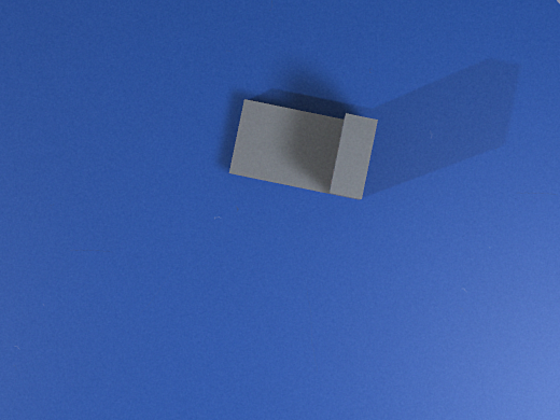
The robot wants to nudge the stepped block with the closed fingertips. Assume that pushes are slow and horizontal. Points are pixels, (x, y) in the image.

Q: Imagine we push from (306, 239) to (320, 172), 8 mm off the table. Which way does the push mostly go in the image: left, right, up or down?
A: up

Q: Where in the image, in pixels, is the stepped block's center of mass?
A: (324, 153)

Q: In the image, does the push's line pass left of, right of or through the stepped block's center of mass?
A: Through it

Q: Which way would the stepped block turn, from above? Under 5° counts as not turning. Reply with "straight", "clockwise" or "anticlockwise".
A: straight
